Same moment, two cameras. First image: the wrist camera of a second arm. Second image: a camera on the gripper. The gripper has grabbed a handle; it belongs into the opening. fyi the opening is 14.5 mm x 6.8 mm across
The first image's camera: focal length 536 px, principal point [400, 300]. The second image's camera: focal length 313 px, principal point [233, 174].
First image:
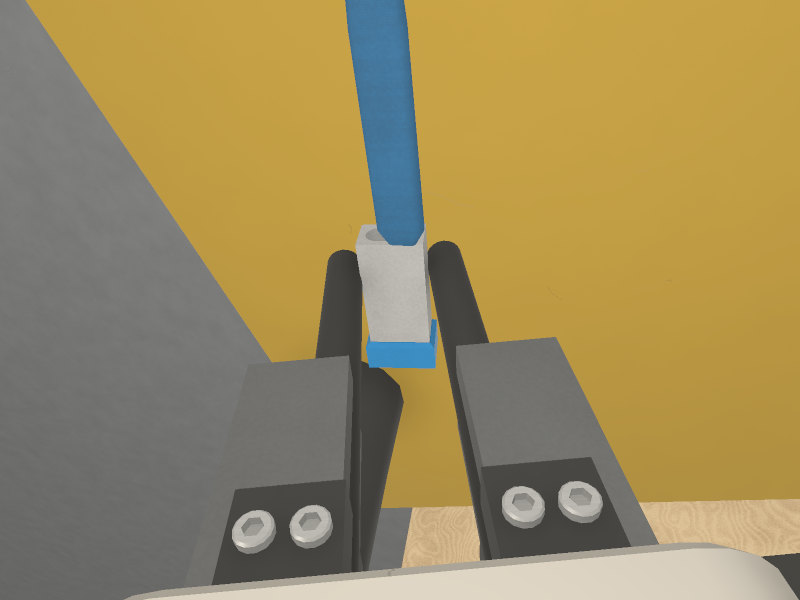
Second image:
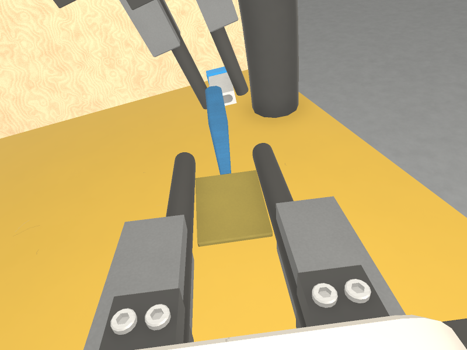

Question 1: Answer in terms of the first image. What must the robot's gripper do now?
Turn the handle 7° counterclockwise, as seen from its back end. Shift the handle 2.7 mm left and 15.0 mm to the far side. Then push it straight in.
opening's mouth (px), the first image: [391, 234]
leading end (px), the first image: [402, 242]
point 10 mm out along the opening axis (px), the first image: [387, 202]
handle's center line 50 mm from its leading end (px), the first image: [376, 22]
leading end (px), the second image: [212, 87]
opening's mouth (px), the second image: [223, 99]
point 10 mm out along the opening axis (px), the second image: [224, 105]
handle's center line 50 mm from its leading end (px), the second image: [218, 123]
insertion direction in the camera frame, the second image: [-0.10, -0.65, 0.76]
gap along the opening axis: 6.2 mm
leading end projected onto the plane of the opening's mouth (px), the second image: [212, 84]
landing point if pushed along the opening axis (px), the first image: [404, 263]
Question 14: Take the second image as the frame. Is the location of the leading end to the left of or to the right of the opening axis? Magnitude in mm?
left, 6.8 mm
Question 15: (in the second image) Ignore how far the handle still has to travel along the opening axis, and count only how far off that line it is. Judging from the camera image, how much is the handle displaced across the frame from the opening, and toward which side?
6.8 mm toward the left
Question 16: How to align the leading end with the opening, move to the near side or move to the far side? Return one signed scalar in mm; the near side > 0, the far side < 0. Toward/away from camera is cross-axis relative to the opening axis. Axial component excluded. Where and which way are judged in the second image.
-13.7
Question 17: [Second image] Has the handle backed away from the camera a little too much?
No
